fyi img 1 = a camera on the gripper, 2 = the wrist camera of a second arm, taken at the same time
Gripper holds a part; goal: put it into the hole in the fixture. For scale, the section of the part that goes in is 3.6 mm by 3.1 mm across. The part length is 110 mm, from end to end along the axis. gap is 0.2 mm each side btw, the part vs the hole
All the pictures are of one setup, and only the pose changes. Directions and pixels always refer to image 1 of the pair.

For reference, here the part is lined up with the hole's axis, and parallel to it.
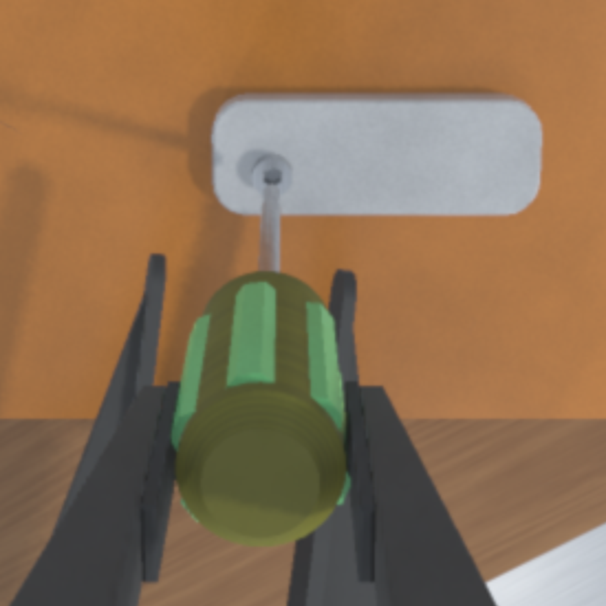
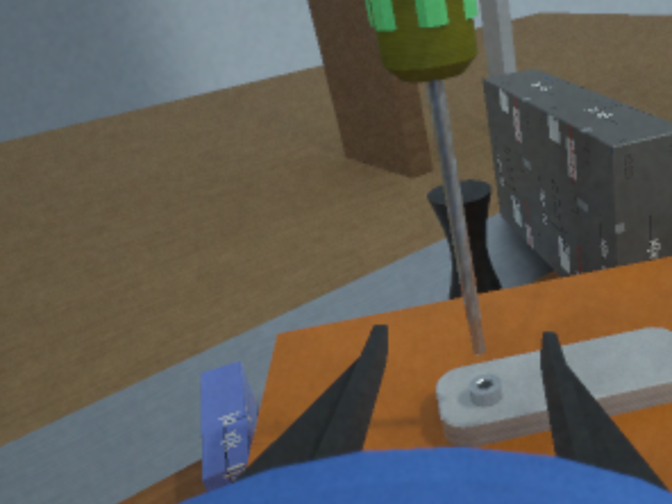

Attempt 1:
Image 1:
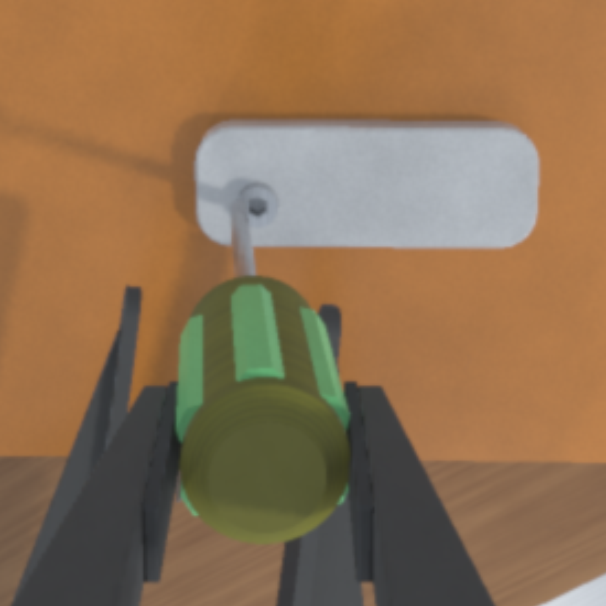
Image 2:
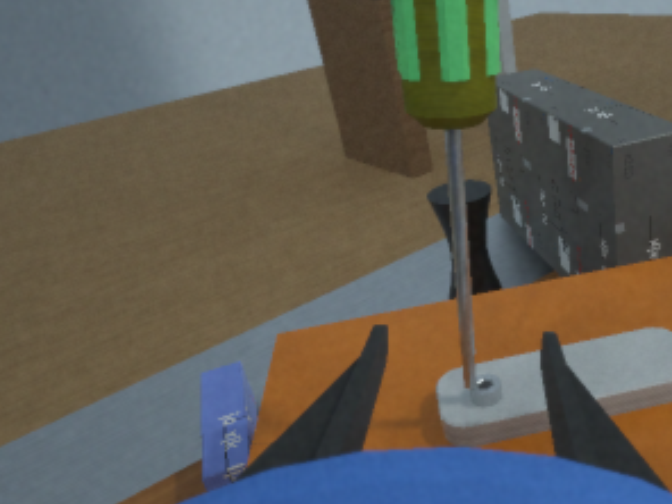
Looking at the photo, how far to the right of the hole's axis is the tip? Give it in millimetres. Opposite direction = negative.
-3.7
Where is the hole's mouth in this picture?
(256, 207)

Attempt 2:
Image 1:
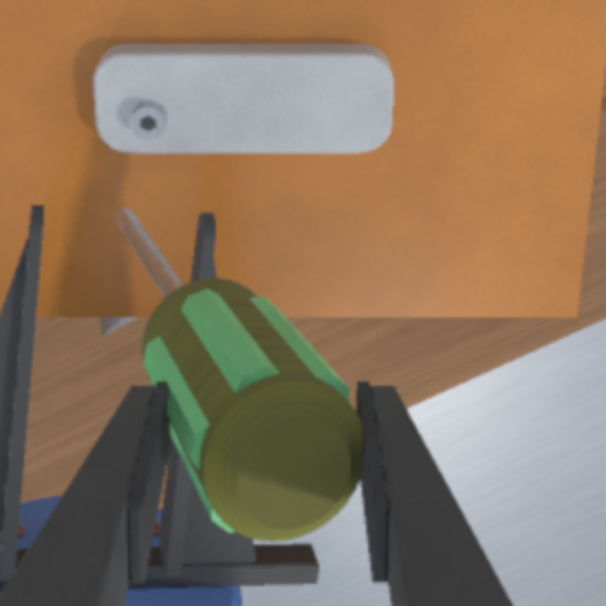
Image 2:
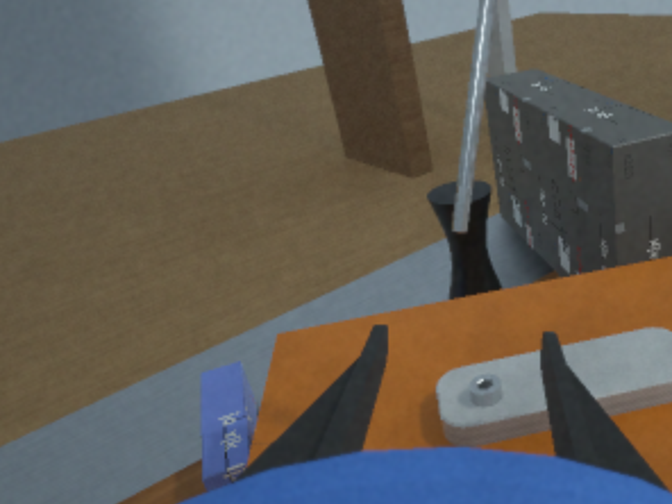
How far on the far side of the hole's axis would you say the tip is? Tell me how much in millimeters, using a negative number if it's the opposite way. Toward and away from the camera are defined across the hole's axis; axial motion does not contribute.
0.0
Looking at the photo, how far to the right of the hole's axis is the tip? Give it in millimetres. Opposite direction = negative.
-0.1
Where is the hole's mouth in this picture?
(147, 124)

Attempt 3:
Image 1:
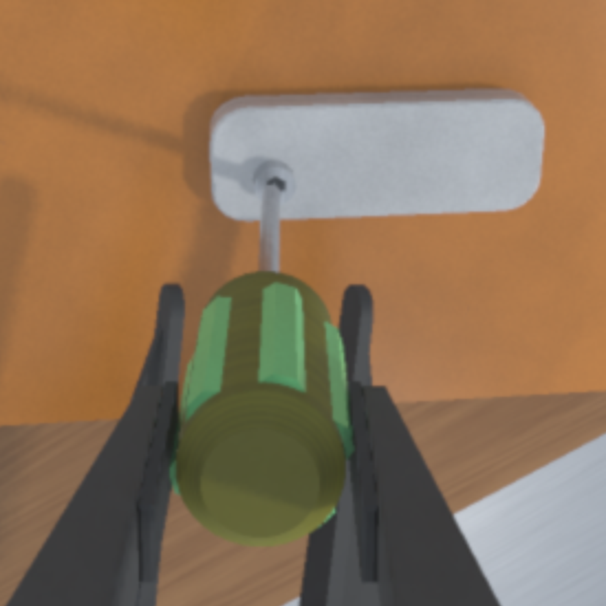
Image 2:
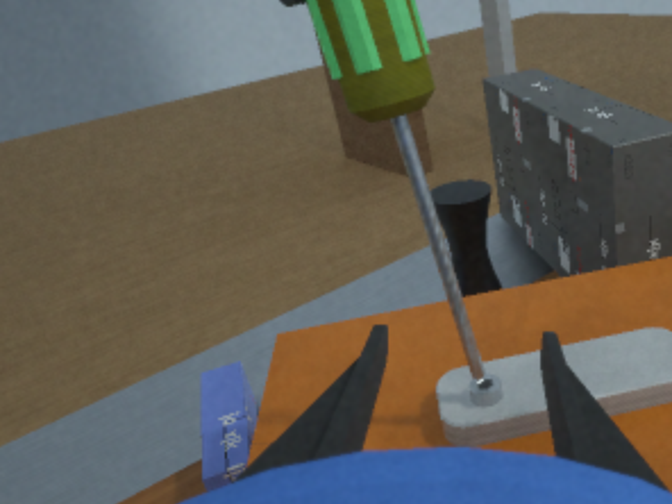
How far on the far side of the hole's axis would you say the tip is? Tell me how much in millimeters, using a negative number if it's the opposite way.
-0.3
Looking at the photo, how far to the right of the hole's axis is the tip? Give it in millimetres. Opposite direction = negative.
-1.0
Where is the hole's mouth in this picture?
(275, 186)

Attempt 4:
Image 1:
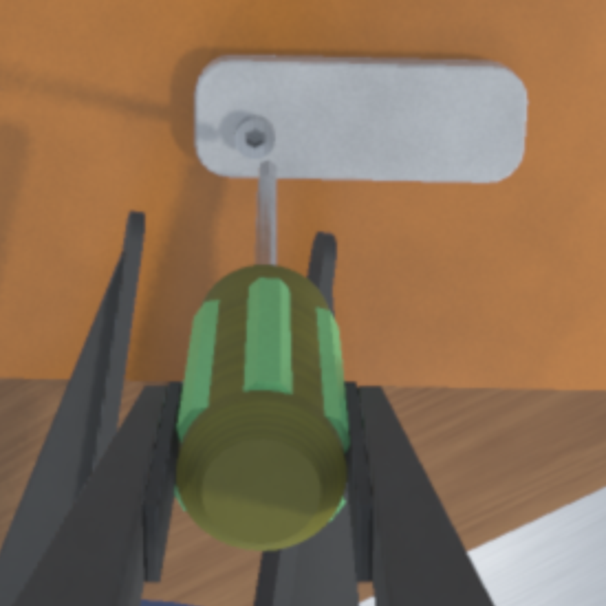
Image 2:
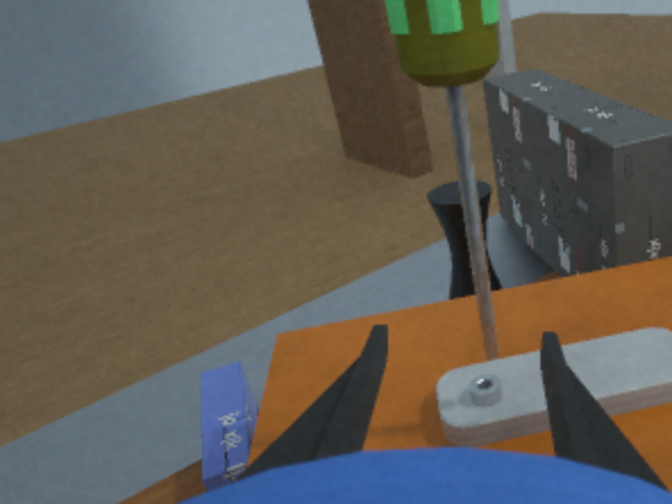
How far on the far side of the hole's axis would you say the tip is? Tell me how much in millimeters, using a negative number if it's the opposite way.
2.9
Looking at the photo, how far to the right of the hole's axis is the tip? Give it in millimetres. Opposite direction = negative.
2.9
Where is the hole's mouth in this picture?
(254, 139)

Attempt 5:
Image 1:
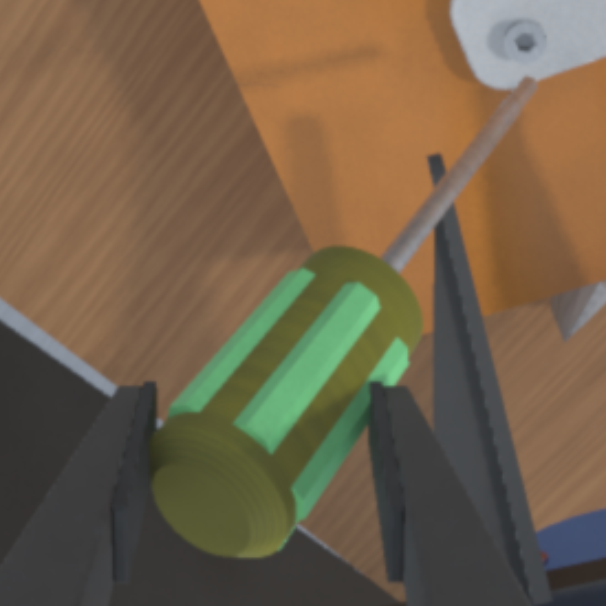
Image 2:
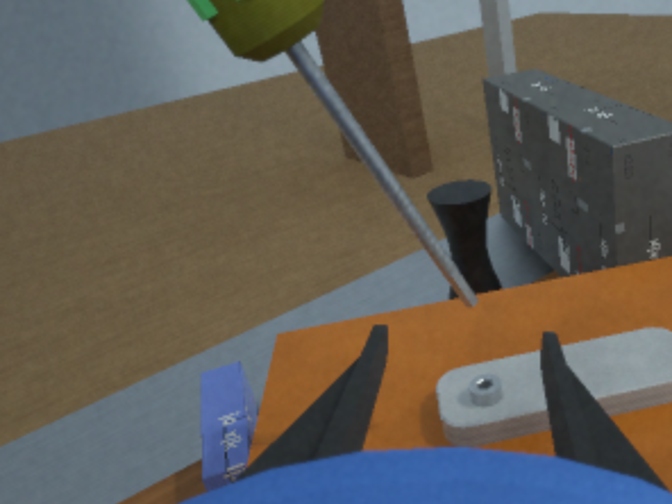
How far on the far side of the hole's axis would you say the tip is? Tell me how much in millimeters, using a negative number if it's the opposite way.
0.9
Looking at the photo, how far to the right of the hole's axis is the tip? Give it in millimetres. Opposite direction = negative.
0.5
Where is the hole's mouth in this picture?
(525, 43)
